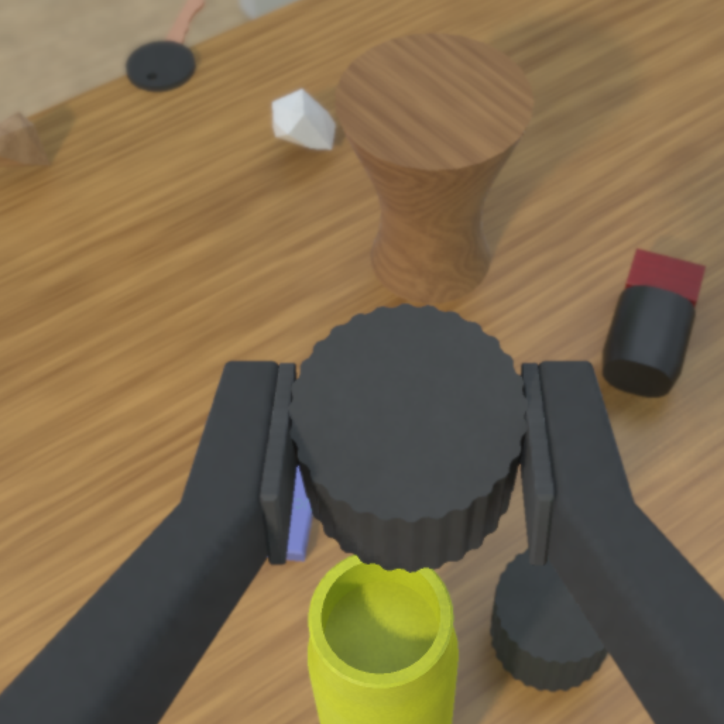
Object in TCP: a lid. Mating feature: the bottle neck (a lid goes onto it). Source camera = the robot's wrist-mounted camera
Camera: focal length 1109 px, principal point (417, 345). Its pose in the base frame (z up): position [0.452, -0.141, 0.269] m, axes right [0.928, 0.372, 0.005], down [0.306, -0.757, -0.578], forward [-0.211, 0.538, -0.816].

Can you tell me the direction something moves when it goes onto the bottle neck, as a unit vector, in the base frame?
[0.00, 0.00, -1.00]

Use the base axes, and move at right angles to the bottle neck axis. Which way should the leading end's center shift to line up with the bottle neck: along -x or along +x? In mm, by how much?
-x, 4 mm

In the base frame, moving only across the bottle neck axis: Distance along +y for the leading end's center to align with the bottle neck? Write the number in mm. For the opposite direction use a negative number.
-5
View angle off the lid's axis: 22°
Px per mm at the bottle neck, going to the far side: 5.3

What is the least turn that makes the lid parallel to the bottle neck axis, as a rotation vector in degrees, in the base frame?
[-7, -2, 0]

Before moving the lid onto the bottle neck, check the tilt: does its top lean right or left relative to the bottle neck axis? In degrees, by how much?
Left, 1°

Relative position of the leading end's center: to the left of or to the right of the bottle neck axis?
Right

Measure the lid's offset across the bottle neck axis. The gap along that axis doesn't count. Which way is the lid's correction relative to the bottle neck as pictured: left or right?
Left
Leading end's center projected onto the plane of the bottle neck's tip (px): (409, 598)

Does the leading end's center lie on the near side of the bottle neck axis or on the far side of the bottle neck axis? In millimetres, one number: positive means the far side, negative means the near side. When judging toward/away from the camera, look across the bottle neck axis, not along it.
+3

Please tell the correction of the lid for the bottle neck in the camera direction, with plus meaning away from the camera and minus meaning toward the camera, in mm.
-3 mm
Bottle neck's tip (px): (380, 614)

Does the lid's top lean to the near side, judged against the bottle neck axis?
Yes

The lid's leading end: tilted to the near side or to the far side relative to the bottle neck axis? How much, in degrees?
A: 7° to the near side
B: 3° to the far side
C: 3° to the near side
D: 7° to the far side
D
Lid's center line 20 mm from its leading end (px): (408, 411)

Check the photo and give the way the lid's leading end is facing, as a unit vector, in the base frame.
[-0.04, 0.12, -0.99]
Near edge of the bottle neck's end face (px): (382, 684)
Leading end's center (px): (409, 468)
